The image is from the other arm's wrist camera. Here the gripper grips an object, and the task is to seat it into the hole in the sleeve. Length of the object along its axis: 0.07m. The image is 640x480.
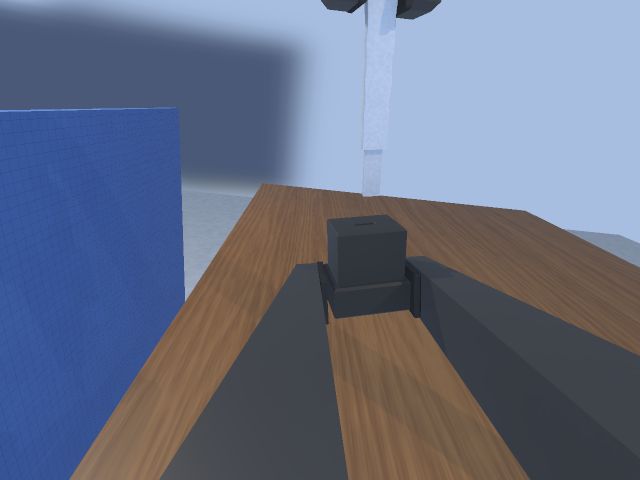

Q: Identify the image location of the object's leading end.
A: [370, 195]

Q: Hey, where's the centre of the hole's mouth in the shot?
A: [364, 223]

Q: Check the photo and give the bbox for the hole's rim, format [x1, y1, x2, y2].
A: [354, 221, 375, 225]

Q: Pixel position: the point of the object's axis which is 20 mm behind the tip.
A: [374, 124]

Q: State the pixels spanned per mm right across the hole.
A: 3.7

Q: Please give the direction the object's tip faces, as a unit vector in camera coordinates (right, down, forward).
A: [0.02, 0.89, 0.45]

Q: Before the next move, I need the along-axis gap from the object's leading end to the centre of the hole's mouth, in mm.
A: 5.9 mm

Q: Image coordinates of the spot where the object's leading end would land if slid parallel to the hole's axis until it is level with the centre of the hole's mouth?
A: [370, 215]

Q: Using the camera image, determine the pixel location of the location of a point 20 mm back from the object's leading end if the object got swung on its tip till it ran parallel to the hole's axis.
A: [372, 123]

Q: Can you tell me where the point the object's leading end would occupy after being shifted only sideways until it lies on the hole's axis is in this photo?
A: [365, 202]

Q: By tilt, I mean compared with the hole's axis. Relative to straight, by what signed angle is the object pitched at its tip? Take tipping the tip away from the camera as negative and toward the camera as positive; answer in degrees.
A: -6°

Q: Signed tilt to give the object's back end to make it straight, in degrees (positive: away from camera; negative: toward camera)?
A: +6°

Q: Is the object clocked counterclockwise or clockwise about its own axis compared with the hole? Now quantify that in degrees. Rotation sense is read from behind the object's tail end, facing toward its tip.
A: Hard to tell from this view: somewhere between 27° clockwise and 1° counterclockwise. A closer look or another angle would help.

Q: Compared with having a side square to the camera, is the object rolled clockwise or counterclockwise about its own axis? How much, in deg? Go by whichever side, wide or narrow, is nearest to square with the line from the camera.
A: Can't tell exactly from this view: probably between 1° counterclockwise and 29° counterclockwise. I'd look again from closer, or from another side.

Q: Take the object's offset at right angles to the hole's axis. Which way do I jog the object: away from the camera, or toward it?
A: toward

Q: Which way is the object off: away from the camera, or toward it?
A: away

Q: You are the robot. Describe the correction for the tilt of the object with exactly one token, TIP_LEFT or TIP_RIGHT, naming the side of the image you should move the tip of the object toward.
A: TIP_RIGHT

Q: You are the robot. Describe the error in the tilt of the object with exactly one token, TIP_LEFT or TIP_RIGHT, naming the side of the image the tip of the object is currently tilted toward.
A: TIP_LEFT
